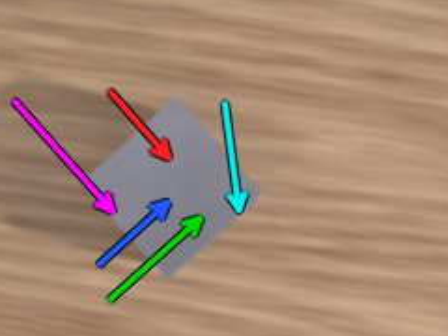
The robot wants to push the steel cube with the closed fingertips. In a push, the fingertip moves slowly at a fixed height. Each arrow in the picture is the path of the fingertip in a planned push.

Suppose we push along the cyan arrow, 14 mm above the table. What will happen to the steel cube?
It slides, and turns clockwise by about 25° (seen from above).
